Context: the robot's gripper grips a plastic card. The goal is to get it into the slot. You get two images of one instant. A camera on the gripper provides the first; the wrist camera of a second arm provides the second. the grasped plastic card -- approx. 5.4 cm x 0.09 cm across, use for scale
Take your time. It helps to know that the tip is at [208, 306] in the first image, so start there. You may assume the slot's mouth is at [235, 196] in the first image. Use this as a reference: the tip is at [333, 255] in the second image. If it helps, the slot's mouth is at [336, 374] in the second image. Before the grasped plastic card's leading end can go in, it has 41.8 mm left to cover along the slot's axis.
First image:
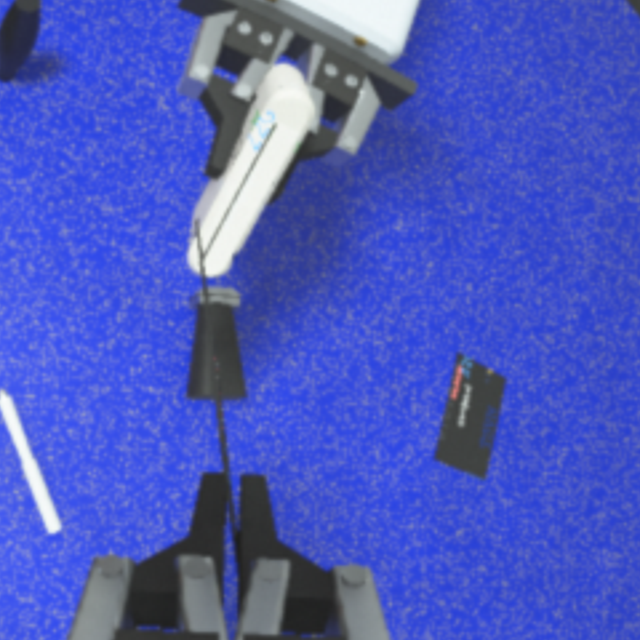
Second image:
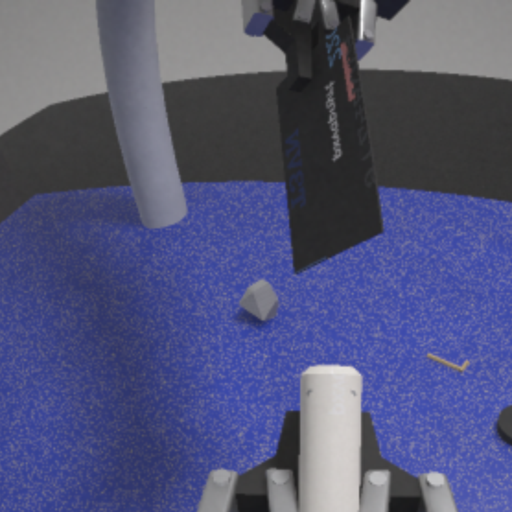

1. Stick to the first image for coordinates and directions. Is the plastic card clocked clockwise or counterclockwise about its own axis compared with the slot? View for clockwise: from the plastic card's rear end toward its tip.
counterclockwise
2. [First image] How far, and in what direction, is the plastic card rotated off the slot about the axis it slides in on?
32 degrees counterclockwise
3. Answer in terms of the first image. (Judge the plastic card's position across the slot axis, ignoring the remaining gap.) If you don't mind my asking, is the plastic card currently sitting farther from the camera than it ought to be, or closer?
farther
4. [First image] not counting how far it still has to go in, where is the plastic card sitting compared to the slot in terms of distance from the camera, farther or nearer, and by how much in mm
farther, 16.6 mm
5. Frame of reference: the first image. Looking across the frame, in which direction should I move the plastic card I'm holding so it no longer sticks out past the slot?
To the right.
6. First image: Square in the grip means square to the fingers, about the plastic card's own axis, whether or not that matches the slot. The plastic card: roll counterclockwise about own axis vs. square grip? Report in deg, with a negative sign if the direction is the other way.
7
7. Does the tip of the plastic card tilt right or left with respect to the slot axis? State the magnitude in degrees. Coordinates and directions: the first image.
left, 5°
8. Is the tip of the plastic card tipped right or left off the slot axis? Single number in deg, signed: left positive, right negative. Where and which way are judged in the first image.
5
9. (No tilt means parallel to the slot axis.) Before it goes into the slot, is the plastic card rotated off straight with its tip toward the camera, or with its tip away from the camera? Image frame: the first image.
It's rotated with its tip toward the camera.
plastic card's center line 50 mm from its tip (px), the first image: [221, 423]
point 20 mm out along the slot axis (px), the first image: [235, 221]
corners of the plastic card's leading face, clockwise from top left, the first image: [195, 224], [198, 224], [219, 379], [216, 379]
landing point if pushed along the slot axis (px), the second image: [333, 377]
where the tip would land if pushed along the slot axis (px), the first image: [212, 243]
